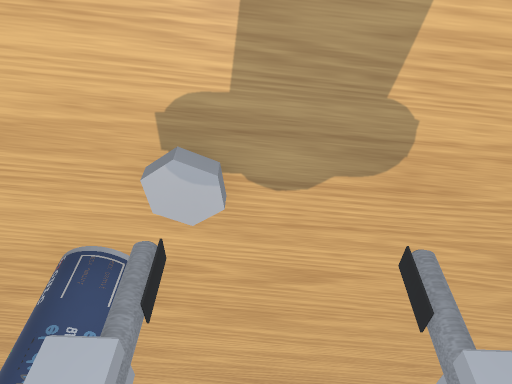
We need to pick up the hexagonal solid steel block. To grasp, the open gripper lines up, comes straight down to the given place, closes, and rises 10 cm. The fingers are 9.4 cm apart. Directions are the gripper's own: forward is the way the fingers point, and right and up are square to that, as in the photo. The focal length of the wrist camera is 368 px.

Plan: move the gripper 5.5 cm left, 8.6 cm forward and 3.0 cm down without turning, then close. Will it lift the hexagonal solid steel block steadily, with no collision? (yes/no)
yes

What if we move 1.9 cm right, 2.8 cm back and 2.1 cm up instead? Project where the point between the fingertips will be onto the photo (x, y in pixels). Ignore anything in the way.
(352, 279)

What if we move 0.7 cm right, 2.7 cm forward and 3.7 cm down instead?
(290, 259)

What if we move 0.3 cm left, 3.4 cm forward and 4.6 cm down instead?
(270, 258)

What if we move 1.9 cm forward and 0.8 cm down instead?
(280, 231)

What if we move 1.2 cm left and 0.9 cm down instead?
(252, 265)

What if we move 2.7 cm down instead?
(279, 292)

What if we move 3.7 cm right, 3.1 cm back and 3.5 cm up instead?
(431, 261)

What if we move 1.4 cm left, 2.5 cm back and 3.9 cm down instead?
(245, 358)
